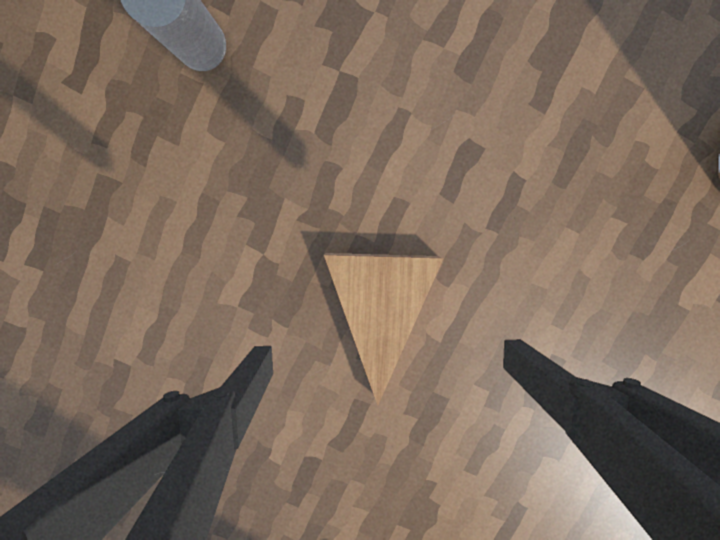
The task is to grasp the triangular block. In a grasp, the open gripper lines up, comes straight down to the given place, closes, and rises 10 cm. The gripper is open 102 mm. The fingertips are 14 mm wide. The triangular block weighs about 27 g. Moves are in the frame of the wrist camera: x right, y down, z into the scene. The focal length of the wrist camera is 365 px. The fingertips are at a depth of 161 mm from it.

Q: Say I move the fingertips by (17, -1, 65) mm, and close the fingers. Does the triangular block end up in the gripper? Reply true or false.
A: false

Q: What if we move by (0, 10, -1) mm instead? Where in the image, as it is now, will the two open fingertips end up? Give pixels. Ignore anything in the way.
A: (272, 383) and (504, 377)

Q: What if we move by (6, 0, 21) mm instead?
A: (295, 349) and (499, 344)

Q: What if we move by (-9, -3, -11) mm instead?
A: (244, 360) and (492, 353)

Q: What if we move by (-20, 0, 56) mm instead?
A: (262, 336) and (433, 332)
